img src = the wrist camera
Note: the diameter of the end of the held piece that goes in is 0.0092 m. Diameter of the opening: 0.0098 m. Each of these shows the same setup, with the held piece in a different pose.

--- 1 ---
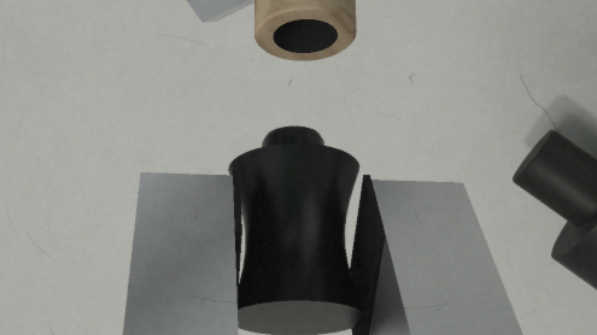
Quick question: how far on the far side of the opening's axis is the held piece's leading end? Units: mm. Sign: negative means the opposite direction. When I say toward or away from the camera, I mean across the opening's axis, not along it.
0.0

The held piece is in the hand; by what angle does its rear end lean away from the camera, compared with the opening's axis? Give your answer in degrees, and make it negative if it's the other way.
1.0

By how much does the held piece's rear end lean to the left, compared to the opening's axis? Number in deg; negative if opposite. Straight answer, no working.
-0.4
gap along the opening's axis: 16.9 mm

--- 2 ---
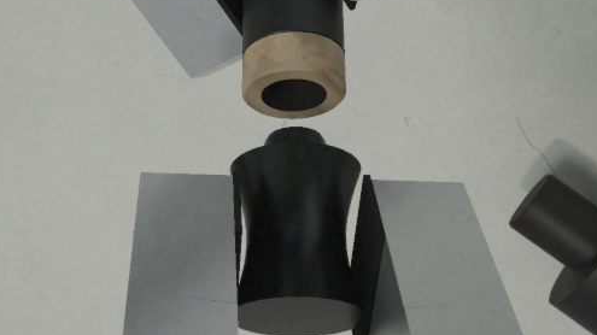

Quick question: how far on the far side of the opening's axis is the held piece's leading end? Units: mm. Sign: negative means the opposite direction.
0.1

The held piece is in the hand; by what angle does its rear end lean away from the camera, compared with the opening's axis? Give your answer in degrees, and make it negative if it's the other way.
0.4

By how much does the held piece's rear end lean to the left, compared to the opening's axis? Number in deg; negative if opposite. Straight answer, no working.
0.1
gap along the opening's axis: 7.2 mm
